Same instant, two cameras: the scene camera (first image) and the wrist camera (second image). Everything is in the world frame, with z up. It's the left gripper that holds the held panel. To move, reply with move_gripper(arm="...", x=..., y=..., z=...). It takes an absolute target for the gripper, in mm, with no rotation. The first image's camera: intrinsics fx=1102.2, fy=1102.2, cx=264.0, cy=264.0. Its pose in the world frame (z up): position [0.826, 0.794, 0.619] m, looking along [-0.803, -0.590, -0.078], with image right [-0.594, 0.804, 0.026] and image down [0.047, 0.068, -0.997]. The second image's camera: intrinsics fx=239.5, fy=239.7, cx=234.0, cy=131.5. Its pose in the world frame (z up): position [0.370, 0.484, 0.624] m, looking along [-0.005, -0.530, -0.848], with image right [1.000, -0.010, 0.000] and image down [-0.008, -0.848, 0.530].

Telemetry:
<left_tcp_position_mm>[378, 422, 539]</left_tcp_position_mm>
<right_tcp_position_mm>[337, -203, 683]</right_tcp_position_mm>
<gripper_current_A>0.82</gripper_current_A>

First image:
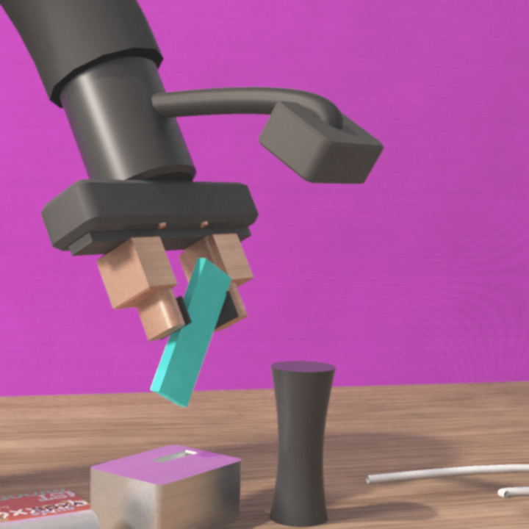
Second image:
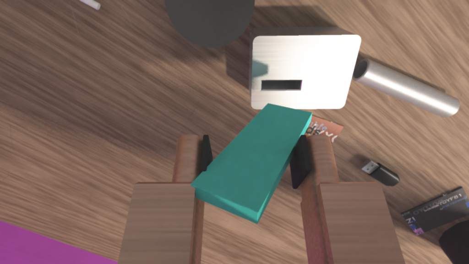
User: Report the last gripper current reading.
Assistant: 0.82 A

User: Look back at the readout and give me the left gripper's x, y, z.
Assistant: [378, 422, 539]
